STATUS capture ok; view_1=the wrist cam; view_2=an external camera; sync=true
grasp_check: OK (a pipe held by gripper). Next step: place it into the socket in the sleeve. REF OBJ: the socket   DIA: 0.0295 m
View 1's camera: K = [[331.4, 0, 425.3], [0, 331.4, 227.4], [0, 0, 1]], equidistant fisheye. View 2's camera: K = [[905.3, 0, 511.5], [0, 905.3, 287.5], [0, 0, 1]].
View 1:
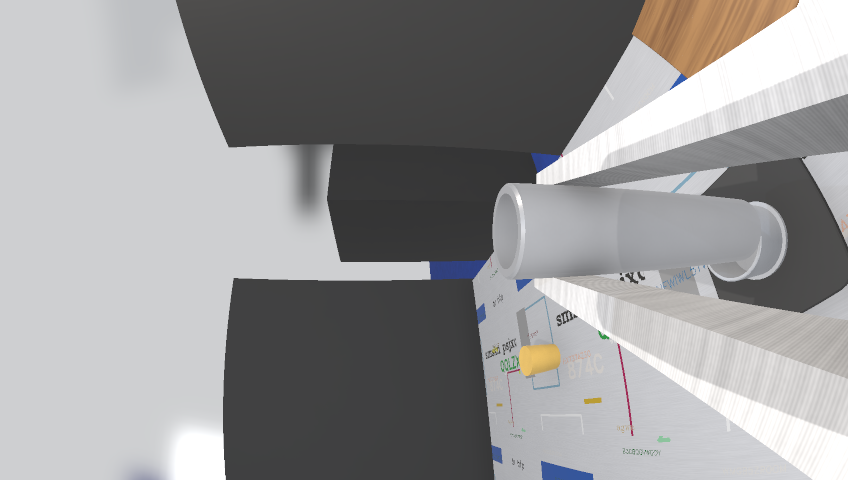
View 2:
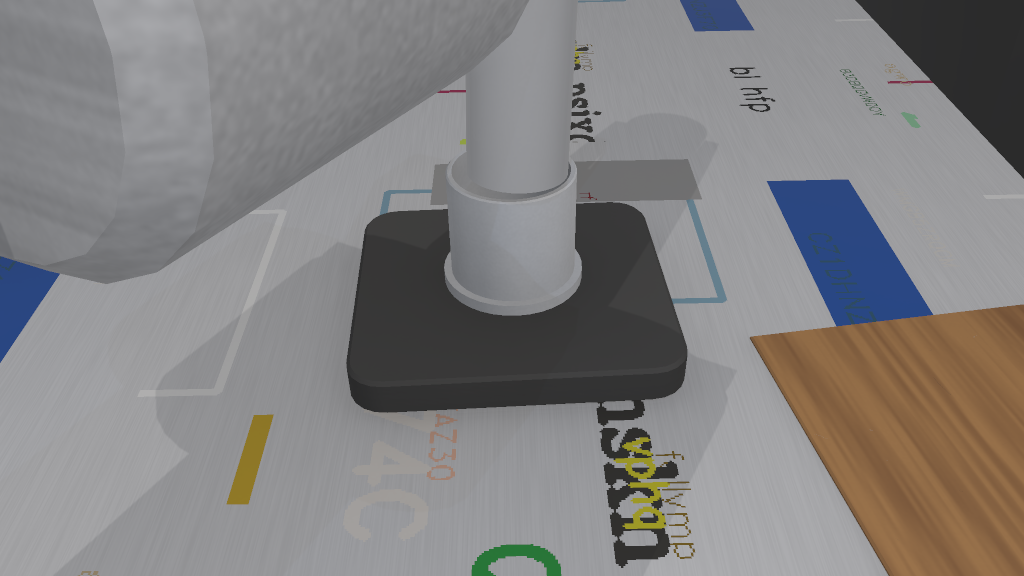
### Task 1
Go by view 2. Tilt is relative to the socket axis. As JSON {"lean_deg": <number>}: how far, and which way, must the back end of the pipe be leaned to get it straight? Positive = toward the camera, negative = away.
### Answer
{"lean_deg": 4}
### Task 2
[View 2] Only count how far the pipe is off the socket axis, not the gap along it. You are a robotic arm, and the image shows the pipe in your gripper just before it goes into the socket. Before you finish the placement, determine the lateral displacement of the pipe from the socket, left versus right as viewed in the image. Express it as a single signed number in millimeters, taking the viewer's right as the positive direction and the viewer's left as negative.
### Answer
+1.5 mm
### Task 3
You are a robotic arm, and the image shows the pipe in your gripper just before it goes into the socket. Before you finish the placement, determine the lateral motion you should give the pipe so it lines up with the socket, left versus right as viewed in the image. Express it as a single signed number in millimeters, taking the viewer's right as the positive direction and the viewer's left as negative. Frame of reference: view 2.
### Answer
-1.5 mm
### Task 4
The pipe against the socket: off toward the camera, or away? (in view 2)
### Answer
toward the camera
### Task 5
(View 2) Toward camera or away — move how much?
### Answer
7.8 mm away from the camera.
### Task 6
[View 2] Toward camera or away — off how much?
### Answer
7.8 mm toward the camera.
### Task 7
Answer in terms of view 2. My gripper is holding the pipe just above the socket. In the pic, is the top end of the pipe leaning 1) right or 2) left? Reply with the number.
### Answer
1
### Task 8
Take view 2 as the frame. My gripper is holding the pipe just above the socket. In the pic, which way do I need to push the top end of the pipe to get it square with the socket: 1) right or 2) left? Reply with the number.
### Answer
2
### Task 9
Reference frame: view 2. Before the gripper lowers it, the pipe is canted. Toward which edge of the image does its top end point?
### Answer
Right
